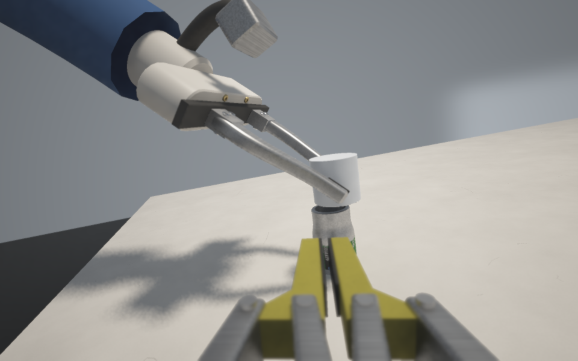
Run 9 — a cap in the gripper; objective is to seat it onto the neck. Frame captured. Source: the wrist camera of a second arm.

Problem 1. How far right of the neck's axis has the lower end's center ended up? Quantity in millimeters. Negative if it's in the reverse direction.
6.0
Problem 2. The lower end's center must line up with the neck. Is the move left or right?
left
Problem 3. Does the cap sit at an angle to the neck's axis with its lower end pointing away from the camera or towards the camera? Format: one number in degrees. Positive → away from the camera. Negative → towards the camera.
0
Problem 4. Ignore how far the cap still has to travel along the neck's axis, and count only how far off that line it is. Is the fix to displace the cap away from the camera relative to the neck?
Yes
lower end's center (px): (337, 200)
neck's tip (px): (330, 207)
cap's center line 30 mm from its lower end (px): (332, 159)
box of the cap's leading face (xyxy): [314, 193, 361, 207]
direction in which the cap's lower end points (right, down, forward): [0.14, 0.97, 0.20]
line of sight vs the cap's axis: 74°
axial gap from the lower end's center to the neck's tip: 7.9 mm
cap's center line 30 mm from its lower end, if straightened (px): (332, 159)
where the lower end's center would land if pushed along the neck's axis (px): (338, 210)
